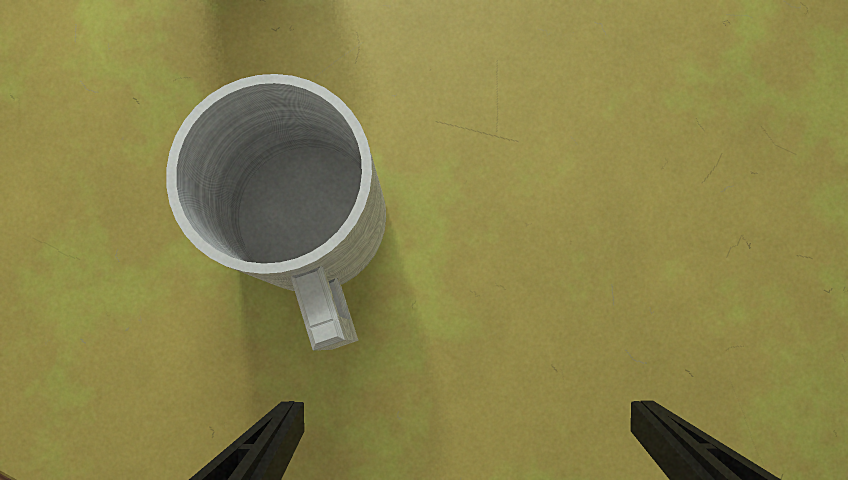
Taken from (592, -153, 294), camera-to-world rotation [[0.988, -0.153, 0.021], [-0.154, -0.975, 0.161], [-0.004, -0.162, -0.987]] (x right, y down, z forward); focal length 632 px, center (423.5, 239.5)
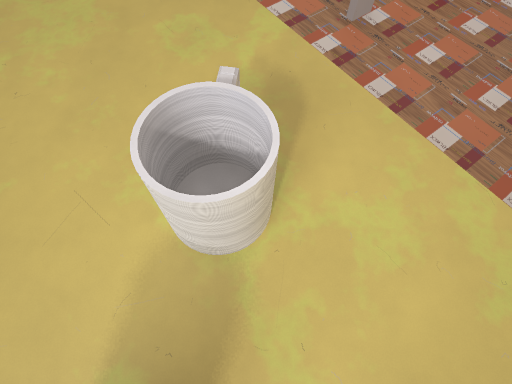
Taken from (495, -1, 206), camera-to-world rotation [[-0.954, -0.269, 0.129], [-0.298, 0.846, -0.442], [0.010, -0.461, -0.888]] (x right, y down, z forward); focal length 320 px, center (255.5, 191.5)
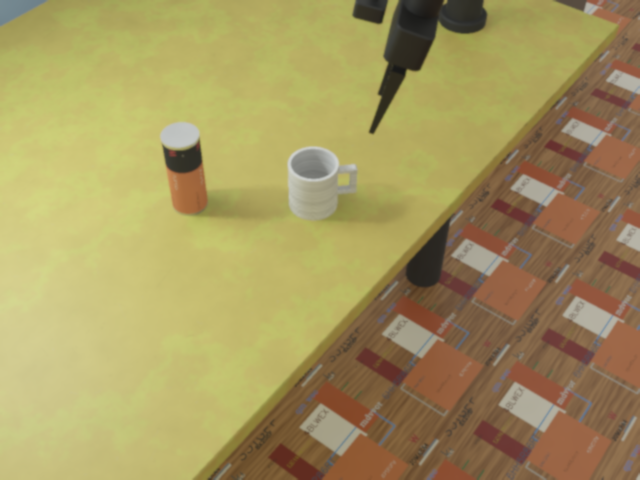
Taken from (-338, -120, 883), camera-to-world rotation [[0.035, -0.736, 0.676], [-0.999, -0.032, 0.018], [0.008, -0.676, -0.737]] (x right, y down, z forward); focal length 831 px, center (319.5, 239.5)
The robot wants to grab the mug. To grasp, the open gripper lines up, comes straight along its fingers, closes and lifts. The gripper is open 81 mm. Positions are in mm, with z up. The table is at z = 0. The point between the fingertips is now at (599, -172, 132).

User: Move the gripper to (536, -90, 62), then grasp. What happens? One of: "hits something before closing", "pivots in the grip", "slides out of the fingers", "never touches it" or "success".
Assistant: hits something before closing

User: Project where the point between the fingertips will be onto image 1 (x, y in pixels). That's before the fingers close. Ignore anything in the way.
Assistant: (255, 197)

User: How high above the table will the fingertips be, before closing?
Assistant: 62 mm

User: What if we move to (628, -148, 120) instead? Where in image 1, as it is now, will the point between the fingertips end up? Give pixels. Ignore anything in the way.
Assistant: (553, 302)

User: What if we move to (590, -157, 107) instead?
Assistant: (421, 356)

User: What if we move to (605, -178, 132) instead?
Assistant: (495, 432)

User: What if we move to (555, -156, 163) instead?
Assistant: (248, 384)

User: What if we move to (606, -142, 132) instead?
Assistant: (476, 290)

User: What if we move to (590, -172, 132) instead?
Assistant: (431, 421)

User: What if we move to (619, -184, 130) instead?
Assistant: (556, 448)

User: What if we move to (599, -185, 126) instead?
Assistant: (475, 464)
